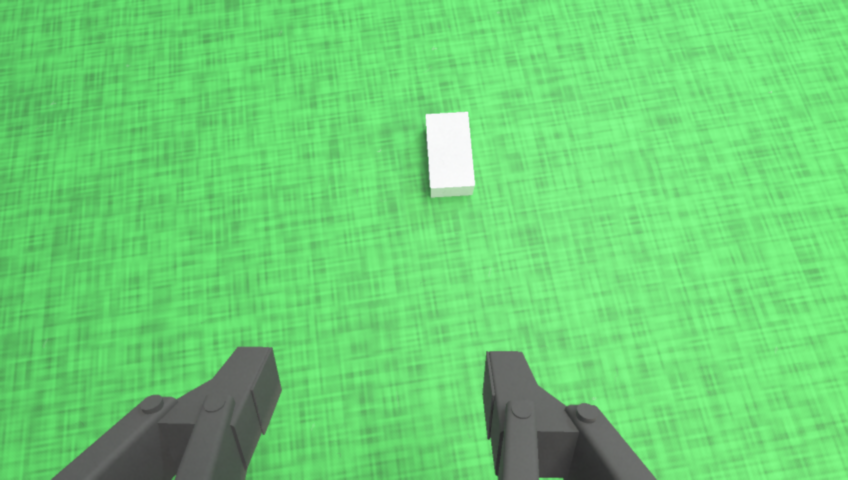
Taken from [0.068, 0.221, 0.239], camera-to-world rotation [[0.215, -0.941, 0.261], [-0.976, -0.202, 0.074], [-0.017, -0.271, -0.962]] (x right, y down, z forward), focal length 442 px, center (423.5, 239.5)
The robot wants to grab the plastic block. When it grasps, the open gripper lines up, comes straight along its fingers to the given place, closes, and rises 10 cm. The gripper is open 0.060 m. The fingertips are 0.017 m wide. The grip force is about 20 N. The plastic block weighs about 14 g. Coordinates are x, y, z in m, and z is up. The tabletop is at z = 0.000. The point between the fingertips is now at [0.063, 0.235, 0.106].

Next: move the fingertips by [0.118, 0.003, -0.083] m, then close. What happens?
The fingers miss it, and close on air.

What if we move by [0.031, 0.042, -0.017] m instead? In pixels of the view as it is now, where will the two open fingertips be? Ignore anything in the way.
[206, 254] and [375, 256]

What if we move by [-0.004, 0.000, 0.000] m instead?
[273, 382] and [481, 386]

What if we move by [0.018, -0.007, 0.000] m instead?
[319, 312] and [519, 316]

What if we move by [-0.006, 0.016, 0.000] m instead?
[217, 378] and [423, 382]
